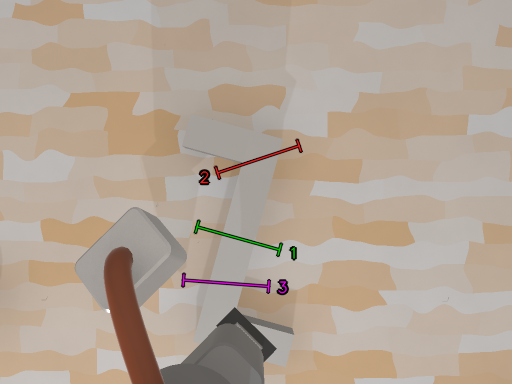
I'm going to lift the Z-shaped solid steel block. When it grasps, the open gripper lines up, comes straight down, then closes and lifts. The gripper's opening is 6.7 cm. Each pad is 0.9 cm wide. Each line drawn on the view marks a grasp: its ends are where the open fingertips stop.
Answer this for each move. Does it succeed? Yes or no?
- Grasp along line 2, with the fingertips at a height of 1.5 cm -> No
